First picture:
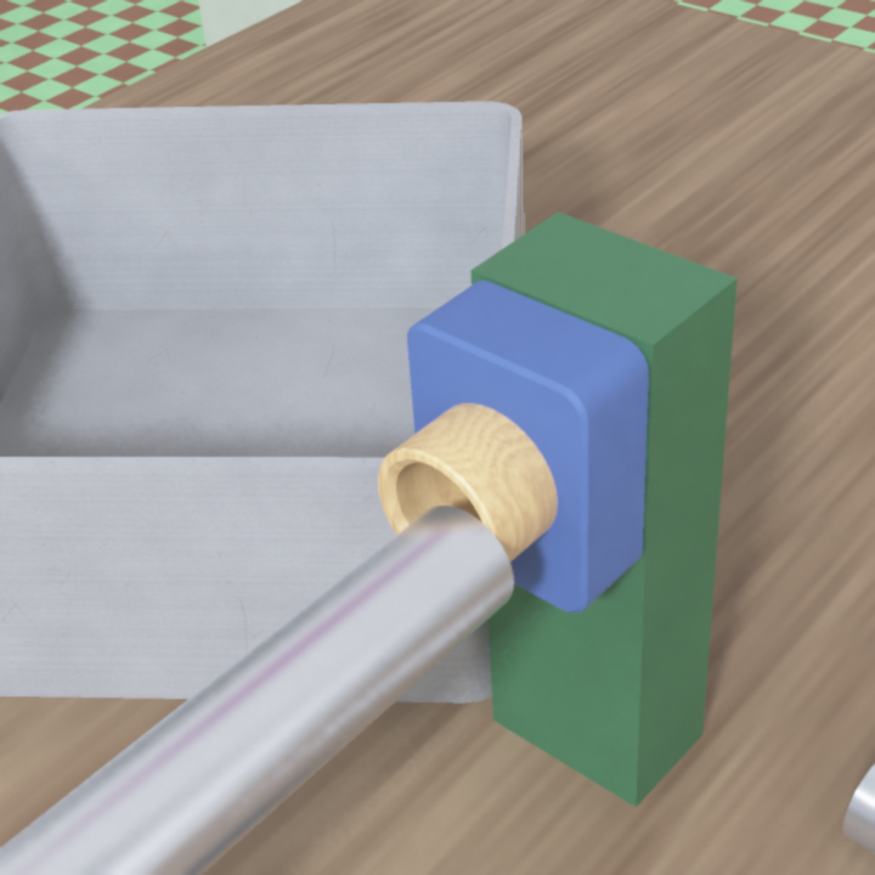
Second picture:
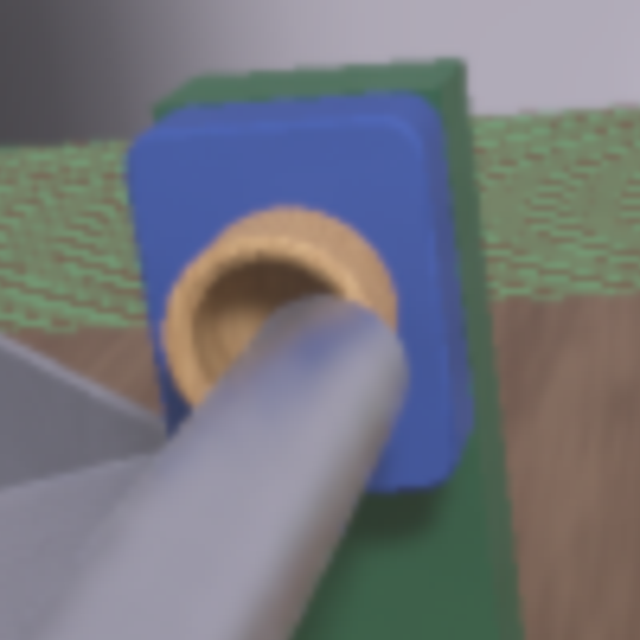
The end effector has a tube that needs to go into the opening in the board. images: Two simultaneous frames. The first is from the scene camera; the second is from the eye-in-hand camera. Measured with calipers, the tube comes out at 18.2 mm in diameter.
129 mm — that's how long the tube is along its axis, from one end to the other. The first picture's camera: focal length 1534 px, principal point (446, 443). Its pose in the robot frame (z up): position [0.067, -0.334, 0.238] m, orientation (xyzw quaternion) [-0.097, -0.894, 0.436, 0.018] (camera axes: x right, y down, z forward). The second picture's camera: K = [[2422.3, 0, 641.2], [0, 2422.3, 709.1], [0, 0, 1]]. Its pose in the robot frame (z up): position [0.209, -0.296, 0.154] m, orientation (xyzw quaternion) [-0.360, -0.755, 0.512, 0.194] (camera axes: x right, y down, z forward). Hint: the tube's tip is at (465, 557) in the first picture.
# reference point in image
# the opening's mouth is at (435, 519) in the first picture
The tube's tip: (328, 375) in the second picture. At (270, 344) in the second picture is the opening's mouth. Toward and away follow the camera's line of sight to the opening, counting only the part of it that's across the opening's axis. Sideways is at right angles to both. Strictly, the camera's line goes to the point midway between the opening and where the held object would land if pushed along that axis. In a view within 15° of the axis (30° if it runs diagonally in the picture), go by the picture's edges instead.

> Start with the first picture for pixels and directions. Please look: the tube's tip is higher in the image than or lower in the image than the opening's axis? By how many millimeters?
7.3 mm lower
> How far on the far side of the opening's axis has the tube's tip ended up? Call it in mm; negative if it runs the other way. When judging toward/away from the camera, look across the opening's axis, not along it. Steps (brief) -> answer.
The first picture: tip at (465, 557), opening at (435, 519)
The second picture: tip at (328, 375), opening at (270, 344)
Let g be the gap along the axis, d the offset away from the first picture's camera, and s the offset downward in the first picture
s ≈ 7.3 mm
In the first picture it looks 0.1 mm out along the axis: 0.84 g + 0.54 d - 0.01 s = 0.1
In the second picture it looks -1.1 mm out along the axis: 0.34 g + 0.94 d - 0.09 s = -1.1
Solving: g = 0.7 mm, d = -0.7 mm
Final answer: -0.7
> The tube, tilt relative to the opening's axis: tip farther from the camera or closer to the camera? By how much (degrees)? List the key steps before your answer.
Tip at (465, 557)
50 mm back along its center line: (226, 758)
If it were straight, that would be at (219, 762)
The difference has a component of 7.6 px closer to the camera
At about 2.86 px/mm, that's 7.6 / 2.86 = 2.7 mm
Its rear end leans asin(2.7 / 50) = 3° that way, so its tip points farther from the camera
Final answer: 3° farther
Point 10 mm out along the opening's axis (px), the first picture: (390, 555)
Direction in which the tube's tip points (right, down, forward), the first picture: [0.63, -0.48, 0.61]
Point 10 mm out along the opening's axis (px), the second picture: (251, 368)
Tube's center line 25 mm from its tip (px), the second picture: (291, 433)
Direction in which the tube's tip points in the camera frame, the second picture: [0.03, -0.37, 0.93]
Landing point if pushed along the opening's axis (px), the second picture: (329, 374)
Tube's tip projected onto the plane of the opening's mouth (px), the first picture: (468, 555)
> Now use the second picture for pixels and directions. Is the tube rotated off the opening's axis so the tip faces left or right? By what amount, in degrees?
2° left
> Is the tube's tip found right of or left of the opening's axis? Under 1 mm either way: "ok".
Right
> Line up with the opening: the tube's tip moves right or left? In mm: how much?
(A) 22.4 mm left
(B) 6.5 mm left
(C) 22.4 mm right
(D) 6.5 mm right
B
